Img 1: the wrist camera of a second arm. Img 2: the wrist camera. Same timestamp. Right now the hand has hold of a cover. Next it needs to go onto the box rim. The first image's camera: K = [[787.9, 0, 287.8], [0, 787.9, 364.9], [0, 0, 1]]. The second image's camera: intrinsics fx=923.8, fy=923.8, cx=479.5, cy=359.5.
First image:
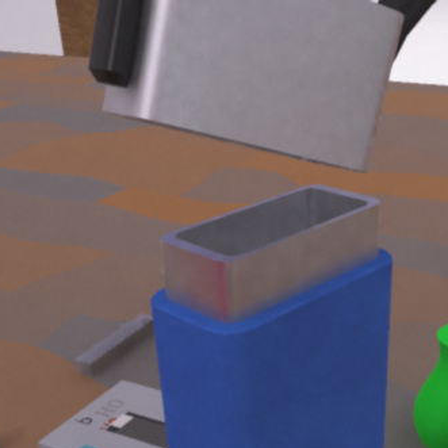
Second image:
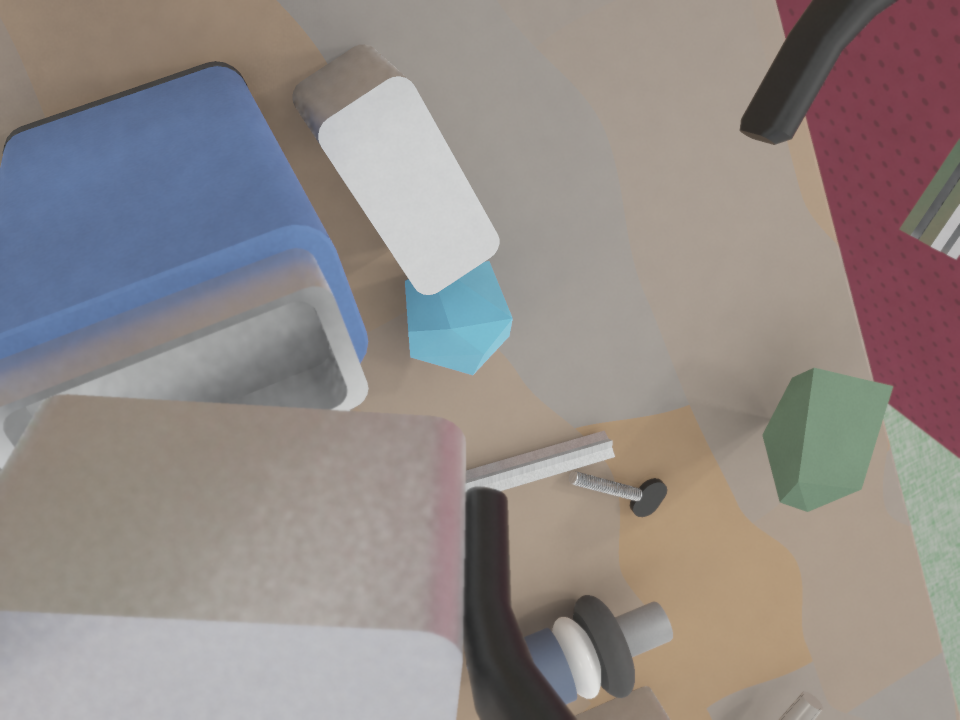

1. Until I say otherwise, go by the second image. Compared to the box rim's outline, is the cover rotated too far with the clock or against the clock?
with
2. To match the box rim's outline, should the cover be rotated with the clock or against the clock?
against
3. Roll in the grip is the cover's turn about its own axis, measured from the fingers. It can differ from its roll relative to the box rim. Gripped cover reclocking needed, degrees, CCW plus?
+4°
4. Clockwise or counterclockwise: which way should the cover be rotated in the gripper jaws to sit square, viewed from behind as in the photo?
Counterclockwise
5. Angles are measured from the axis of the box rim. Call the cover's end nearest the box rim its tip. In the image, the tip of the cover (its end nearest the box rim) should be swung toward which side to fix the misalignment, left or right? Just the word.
left
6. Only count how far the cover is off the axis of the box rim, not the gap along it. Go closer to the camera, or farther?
Closer.
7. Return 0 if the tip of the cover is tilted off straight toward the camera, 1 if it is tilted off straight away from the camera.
0
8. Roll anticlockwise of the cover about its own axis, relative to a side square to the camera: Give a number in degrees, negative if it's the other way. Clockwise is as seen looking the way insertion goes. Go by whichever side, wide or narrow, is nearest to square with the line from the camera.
14
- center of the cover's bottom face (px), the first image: [239, 144]
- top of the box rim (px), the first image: [275, 218]
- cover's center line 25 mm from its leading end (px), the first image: [265, 15]
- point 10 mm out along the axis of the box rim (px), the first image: [274, 173]
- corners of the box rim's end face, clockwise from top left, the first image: [153, 238], [314, 183], [385, 200], [225, 264]
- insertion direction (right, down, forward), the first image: [0.02, 0.87, 0.49]
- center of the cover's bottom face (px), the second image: [258, 476]
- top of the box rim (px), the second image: [185, 409]
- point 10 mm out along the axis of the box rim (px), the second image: [192, 449]
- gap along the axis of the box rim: 17.0 mm
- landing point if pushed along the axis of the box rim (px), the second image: [240, 406]
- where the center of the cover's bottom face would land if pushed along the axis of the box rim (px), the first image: [243, 223]
